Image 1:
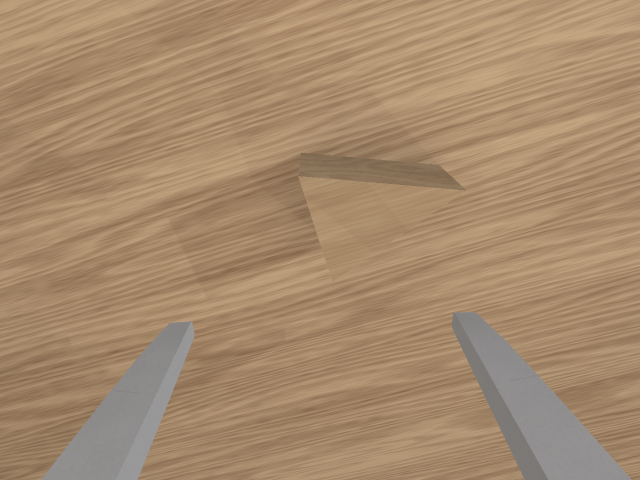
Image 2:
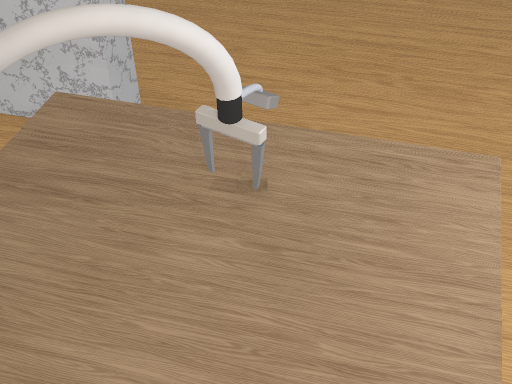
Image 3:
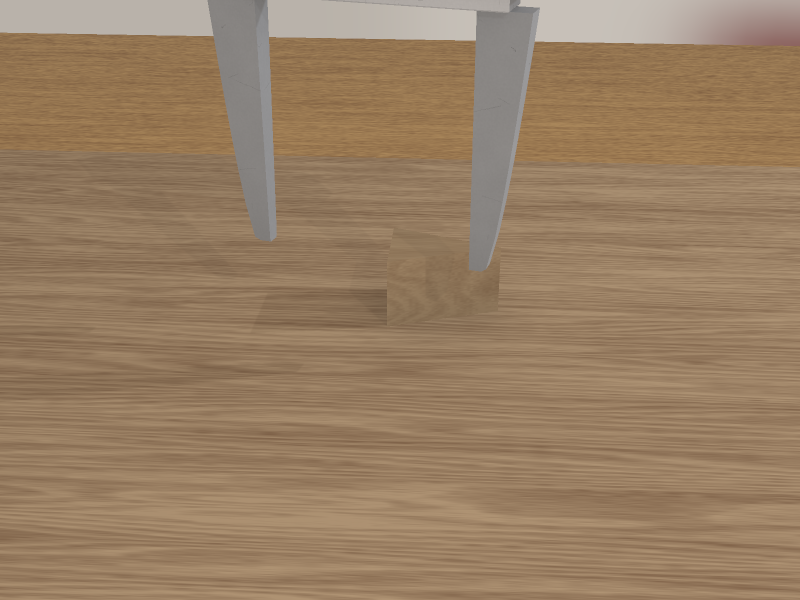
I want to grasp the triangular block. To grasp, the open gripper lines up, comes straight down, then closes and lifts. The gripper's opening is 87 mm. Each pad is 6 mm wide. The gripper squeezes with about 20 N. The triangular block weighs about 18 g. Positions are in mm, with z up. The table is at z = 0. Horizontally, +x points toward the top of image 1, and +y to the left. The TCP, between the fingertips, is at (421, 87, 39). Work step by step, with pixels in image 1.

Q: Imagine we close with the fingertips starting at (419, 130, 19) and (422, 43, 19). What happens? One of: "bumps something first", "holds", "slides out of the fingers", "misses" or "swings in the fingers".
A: Open fingertips: (207, 295) and (436, 287)
Their height above the table: 19 mm
Way in: clear.
Between the pads: nothing. They close 8 mm to the side of it.
Answer: misses
